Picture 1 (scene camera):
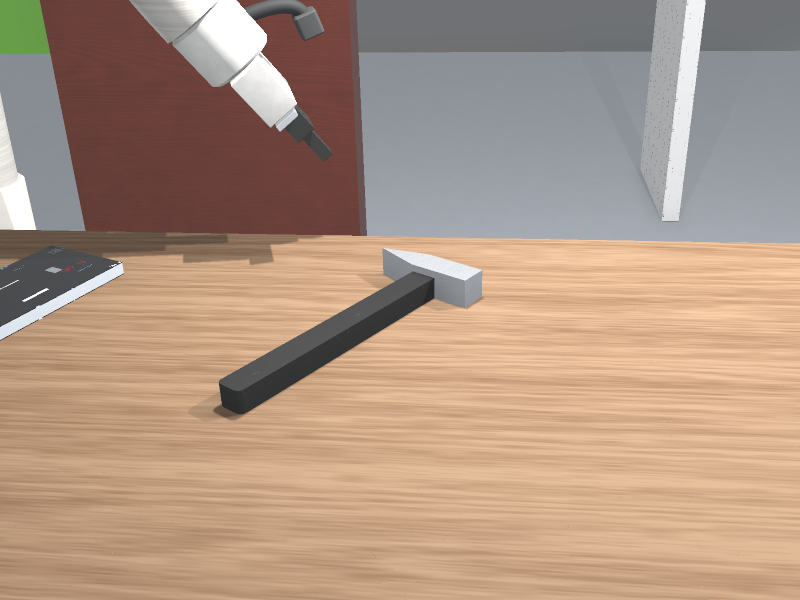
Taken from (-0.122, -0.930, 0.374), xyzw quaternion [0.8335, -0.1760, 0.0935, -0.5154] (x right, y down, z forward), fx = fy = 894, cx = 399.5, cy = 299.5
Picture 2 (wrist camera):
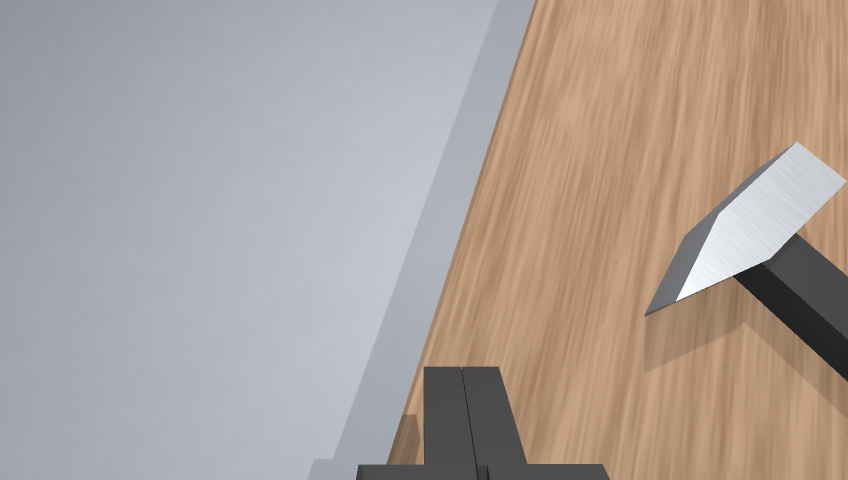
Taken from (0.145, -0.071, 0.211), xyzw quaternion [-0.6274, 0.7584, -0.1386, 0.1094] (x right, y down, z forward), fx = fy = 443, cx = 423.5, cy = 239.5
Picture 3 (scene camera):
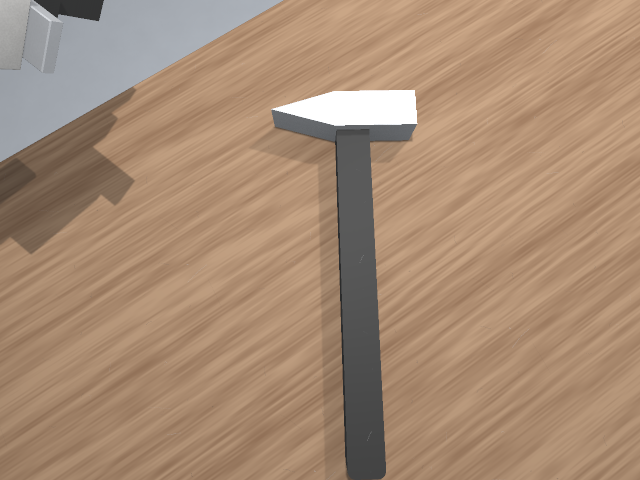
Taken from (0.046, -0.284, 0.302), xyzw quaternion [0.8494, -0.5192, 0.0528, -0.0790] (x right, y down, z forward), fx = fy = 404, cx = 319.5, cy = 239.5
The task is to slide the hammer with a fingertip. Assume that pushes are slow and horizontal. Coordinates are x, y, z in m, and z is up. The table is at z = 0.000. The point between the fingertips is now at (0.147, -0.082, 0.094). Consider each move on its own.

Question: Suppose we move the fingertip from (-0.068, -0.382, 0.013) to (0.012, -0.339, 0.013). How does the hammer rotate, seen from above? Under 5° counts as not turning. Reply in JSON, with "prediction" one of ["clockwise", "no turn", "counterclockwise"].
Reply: {"prediction": "no turn"}

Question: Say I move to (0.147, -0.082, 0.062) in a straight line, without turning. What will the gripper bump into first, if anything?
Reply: Nothing

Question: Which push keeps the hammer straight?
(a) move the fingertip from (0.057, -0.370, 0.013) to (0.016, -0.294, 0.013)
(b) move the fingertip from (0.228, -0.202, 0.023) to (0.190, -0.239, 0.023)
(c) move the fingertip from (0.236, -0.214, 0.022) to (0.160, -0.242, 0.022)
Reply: (b)
